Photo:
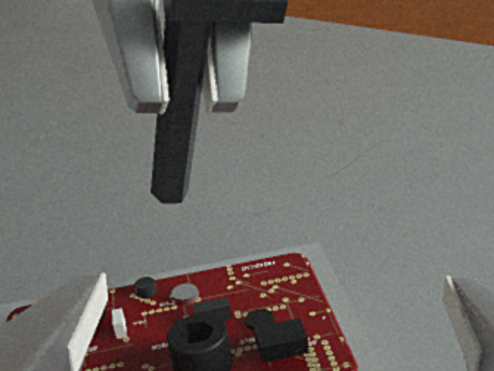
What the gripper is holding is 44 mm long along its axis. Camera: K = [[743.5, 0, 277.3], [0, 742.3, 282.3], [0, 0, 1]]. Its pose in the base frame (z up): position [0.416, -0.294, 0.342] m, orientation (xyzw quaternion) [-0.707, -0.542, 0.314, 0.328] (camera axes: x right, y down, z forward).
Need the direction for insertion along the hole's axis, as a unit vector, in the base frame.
[0.00, 0.00, -1.00]
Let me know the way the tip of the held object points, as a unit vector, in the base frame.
[-0.29, -0.22, -0.93]
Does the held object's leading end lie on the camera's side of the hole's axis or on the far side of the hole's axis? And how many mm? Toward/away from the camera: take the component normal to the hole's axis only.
far side, 1.7 mm
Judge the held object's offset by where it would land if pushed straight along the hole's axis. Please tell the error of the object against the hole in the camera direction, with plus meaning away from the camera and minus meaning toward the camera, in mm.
+1.7 mm
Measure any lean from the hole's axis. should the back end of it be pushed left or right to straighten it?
left
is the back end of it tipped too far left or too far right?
right
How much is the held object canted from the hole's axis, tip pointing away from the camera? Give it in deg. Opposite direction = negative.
17
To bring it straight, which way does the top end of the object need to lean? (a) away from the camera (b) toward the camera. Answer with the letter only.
a
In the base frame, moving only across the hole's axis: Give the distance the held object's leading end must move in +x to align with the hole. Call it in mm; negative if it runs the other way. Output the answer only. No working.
1.7
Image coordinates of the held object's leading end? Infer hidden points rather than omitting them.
[169, 193]
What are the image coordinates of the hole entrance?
[196, 332]
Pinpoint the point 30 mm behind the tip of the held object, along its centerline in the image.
[184, 57]
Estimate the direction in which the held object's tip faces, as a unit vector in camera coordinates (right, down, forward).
[-0.19, 0.63, 0.75]
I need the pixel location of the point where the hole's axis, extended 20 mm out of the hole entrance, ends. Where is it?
[181, 254]
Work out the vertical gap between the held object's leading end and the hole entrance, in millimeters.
32.8 mm
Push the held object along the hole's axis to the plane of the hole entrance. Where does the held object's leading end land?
[195, 327]
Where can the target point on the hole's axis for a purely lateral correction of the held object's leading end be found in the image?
[169, 197]
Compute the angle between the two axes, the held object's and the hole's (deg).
21°
